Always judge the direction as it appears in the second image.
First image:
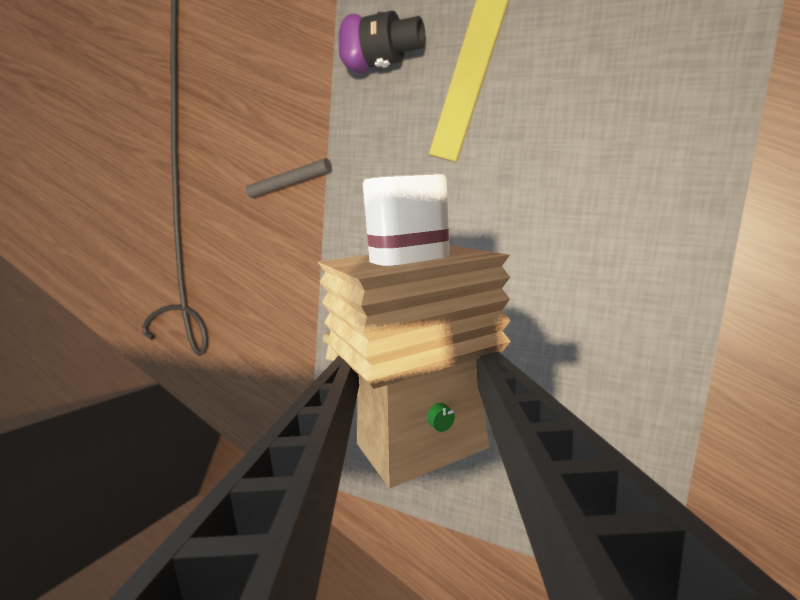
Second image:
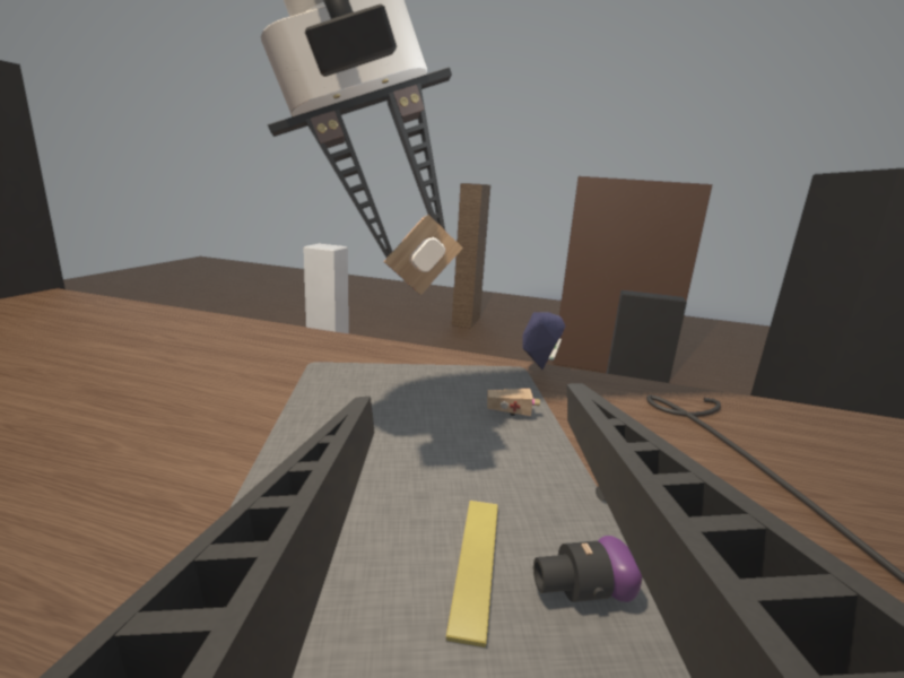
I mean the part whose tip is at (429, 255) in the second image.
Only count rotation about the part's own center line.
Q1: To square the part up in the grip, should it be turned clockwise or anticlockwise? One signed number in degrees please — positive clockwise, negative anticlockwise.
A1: +27.5

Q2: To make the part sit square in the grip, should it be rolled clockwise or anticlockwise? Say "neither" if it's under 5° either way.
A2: clockwise
